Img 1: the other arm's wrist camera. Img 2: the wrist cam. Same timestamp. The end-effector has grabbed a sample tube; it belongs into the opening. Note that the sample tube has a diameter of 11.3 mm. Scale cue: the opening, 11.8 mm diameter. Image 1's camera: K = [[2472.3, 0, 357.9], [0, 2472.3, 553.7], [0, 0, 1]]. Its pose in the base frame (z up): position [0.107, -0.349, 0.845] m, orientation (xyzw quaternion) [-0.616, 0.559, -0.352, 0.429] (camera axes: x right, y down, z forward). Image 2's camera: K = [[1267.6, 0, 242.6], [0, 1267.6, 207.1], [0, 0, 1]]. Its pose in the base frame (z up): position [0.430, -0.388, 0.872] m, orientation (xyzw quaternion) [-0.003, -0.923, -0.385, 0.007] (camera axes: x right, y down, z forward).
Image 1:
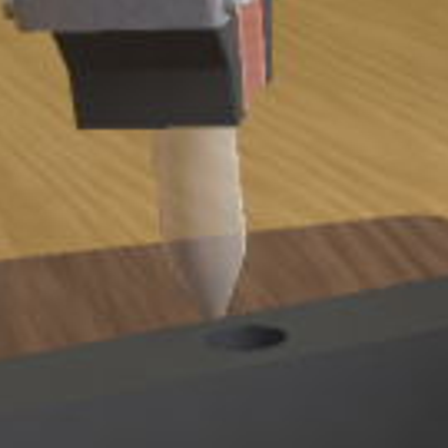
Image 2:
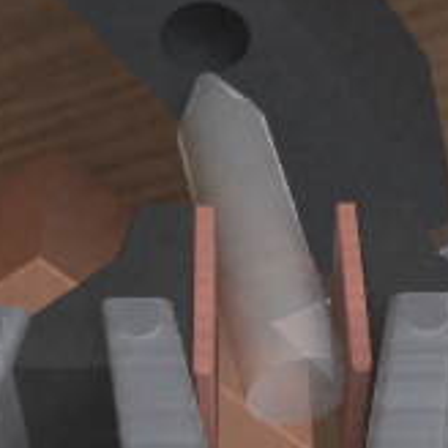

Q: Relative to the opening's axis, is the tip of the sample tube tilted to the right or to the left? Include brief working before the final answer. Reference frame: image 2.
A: Tip at (206, 81)
50 mm back along its center line: (297, 385)
If it were straight, that would be at (204, 393)
The difference has a component of 93.0 px to the right
At about 9.7 px/mm, that's 93.0 / 9.7 = 9.6 mm
Its back end leans asin(9.6 / 50) = 11° that way, so its tip points to the left
=> left
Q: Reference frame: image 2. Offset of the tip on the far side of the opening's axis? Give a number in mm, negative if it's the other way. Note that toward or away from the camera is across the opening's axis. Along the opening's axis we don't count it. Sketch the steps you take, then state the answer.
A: Image 2: tip at (206, 81), opening at (205, 38)
Image 1: tip at (213, 315), opening at (245, 338)
Let g be the gap along the axis, d the offset away from image 2's camera, and s the offset to the right in image 2
s ≈ 0.2 mm
In image 2 it looks 5.5 mm out along the axis: 0.61 g + 0.79 d = 5.5
In image 1 it looks 3.5 mm out along the axis: 0.95 g + 0.07 d - 0.29 s = 3.5
Solving: g = 3.4 mm, d = 4.3 mm
=> 4.3
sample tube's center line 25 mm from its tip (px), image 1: (193, 150)
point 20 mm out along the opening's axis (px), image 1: (236, 198)
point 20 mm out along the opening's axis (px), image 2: (204, 142)
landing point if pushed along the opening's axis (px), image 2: (206, 64)
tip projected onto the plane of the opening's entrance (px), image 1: (214, 338)
